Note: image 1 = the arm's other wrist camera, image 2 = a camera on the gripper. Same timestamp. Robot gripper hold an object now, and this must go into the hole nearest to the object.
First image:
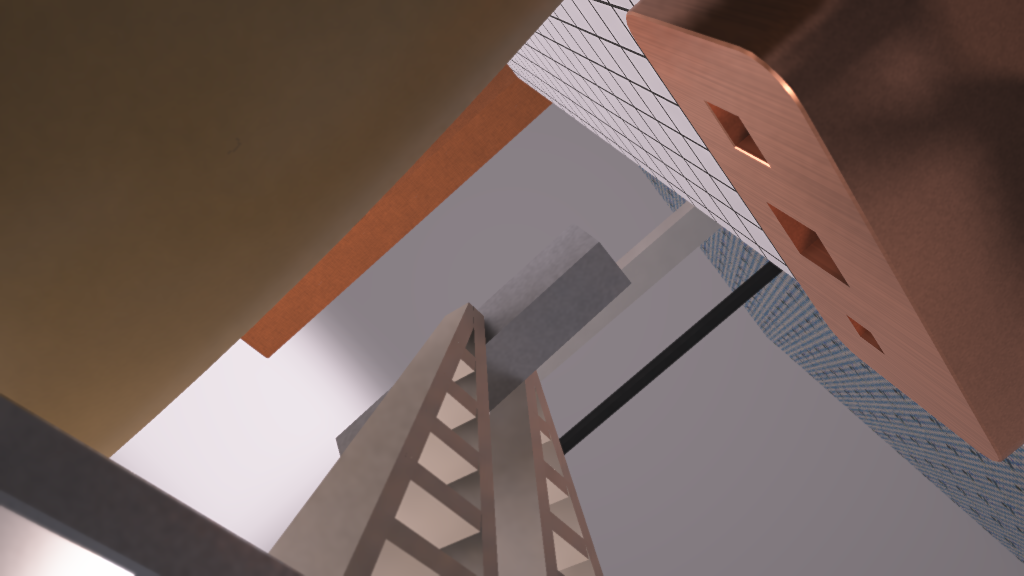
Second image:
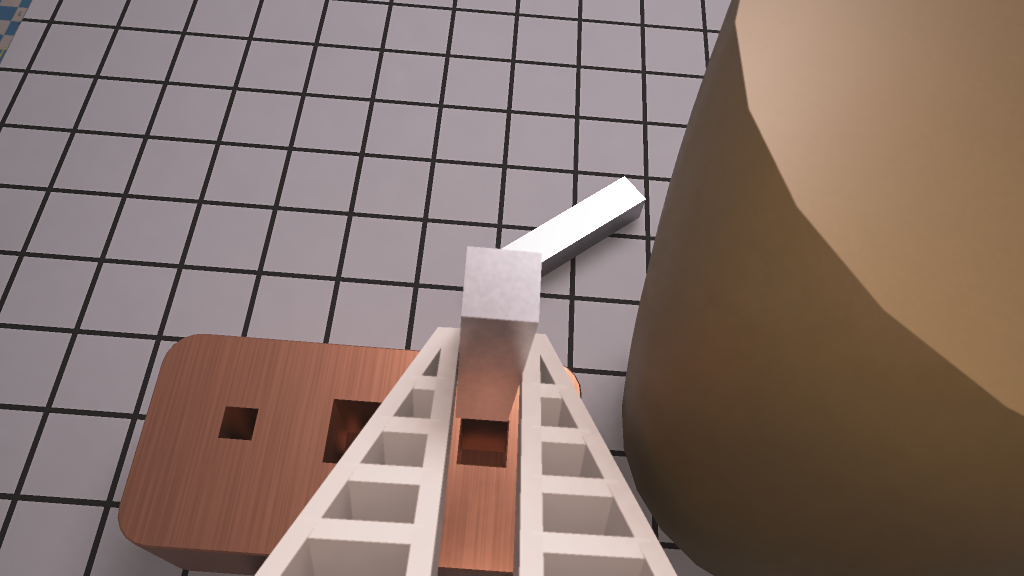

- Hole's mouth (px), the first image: (736, 133)
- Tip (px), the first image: (602, 252)
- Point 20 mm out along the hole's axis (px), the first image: (634, 222)
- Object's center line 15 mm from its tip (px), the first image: (529, 318)
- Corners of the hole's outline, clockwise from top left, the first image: (704, 101), (738, 117), (769, 166), (734, 147)
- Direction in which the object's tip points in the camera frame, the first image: [0.74, -0.67, 0.00]
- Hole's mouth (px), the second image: (483, 441)
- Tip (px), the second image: (483, 394)
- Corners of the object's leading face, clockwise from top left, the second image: (459, 367), (510, 371), (507, 421), (455, 417)
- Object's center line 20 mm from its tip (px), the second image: (489, 359)
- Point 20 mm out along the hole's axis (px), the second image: (485, 409)
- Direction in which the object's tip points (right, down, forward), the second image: [-0.08, 0.39, 0.92]
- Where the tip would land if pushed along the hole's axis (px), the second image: (480, 439)
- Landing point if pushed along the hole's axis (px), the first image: (736, 135)
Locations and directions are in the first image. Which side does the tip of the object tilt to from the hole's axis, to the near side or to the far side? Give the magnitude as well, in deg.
5° to the far side
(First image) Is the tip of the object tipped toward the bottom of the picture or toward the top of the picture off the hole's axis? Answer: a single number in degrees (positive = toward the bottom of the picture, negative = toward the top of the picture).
-1
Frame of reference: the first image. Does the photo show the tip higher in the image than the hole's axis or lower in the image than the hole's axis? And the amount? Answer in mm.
0 mm
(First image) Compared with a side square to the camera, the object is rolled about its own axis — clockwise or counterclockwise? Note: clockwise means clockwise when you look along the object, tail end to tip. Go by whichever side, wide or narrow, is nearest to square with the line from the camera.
Clockwise
